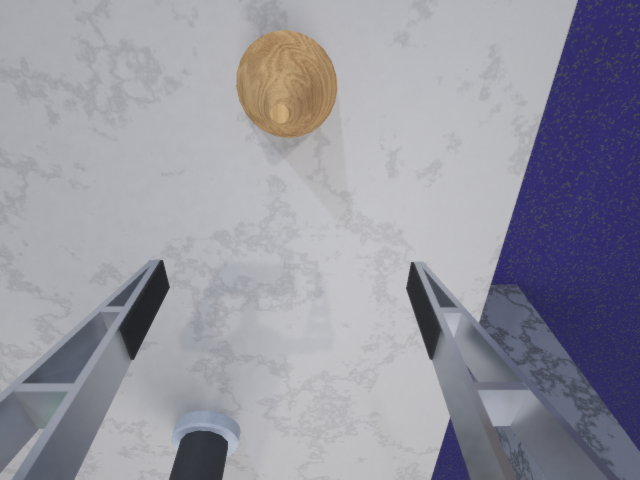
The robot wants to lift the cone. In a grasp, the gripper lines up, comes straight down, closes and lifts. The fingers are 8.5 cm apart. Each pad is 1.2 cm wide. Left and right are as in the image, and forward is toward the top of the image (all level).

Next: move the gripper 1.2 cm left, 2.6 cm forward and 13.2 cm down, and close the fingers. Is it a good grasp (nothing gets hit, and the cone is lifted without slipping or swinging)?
Yes.
